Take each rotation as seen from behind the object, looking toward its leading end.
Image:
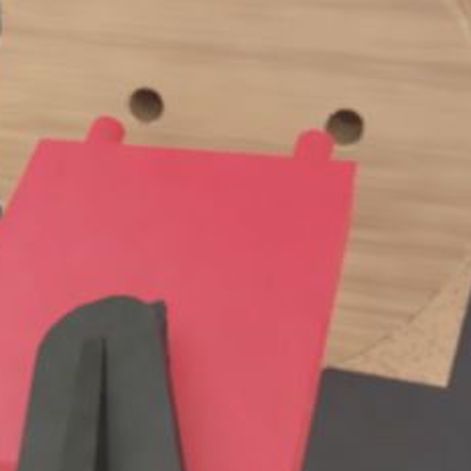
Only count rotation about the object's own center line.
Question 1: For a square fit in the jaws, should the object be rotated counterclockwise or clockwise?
counterclockwise
